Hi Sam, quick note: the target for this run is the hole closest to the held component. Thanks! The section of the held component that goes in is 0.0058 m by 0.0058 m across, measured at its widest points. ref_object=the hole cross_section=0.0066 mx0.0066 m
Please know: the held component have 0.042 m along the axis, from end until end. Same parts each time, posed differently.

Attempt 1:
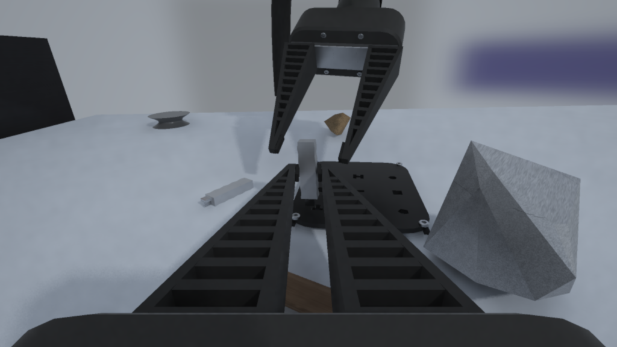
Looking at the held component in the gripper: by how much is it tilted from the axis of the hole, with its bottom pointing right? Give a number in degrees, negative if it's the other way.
2
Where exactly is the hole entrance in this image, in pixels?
(317, 207)
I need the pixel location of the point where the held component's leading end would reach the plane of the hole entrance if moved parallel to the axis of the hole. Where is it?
(310, 208)

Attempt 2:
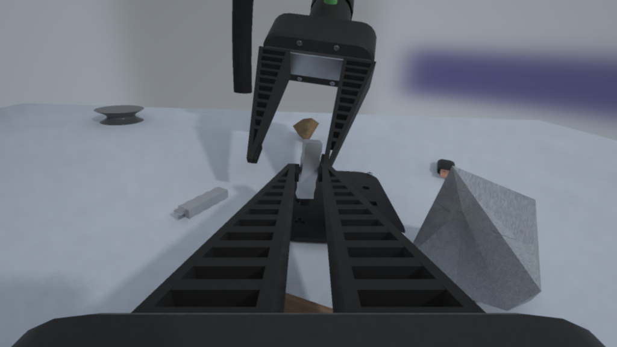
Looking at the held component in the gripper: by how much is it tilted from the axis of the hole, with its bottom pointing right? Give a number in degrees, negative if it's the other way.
-5
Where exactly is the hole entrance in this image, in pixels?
(299, 219)
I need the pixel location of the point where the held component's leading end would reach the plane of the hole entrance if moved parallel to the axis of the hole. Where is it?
(302, 218)

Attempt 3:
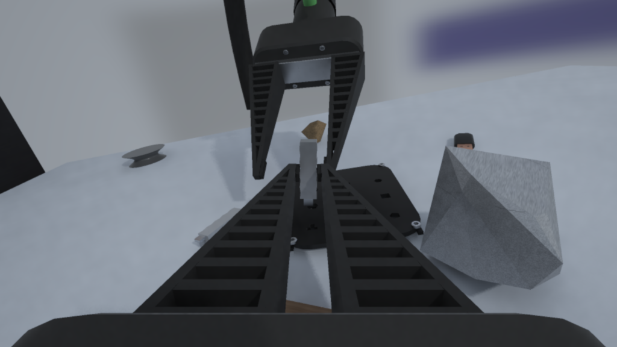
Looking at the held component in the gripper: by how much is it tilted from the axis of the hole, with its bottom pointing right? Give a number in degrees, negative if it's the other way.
-10
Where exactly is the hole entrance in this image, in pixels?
(312, 226)
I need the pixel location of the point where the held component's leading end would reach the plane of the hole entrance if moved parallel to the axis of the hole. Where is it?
(312, 225)

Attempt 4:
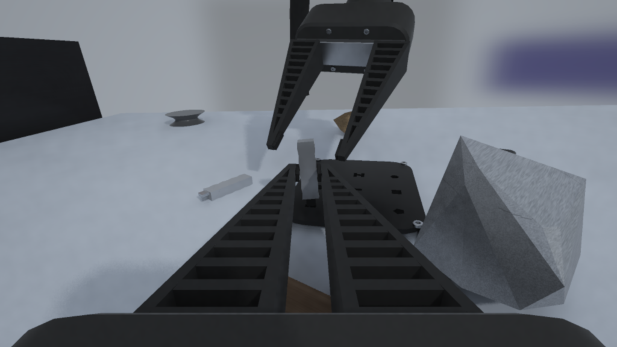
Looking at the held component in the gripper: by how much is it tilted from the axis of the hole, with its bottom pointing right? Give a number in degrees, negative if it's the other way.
3
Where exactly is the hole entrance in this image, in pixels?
(310, 204)
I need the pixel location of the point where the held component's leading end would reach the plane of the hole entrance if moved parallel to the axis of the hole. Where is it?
(311, 204)

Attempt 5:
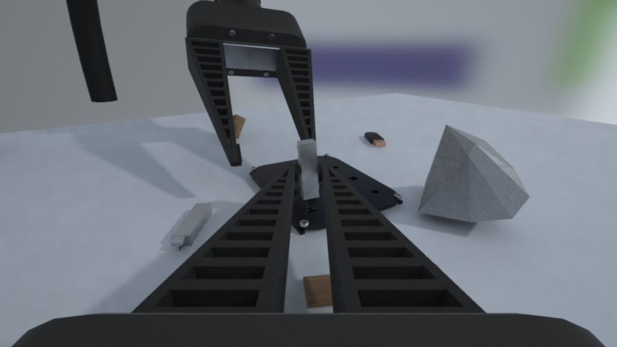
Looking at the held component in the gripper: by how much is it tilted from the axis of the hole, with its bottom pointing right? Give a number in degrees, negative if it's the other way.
4
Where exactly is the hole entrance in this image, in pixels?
(310, 209)
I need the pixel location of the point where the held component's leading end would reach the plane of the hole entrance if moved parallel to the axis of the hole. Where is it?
(310, 209)

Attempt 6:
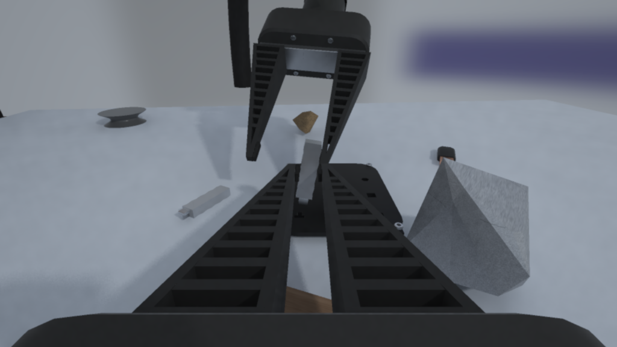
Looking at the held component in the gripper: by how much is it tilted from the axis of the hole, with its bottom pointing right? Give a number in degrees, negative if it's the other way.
-9
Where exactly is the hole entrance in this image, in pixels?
(299, 214)
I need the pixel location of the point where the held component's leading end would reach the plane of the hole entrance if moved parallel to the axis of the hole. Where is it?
(302, 217)

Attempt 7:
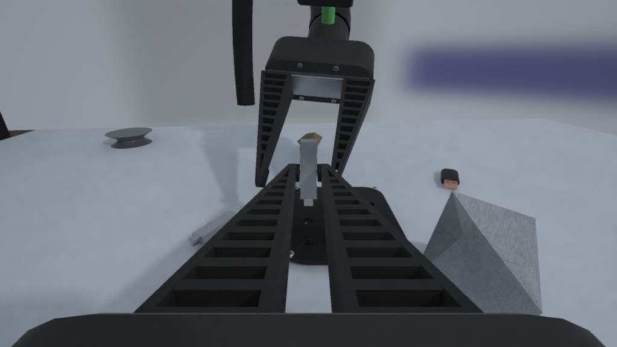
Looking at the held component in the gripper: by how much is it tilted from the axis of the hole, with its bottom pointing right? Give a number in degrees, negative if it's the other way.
0
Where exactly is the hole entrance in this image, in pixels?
(308, 241)
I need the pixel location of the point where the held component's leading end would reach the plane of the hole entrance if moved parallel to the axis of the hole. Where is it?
(308, 241)
